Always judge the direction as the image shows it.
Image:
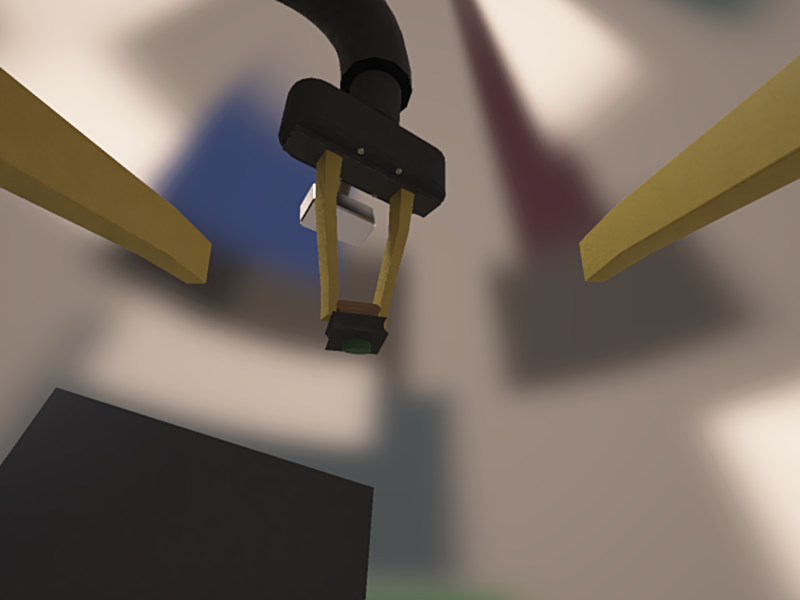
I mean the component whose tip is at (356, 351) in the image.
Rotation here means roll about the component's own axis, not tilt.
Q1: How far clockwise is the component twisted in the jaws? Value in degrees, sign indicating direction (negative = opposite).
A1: -16

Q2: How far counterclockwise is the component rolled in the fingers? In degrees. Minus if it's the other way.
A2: 16
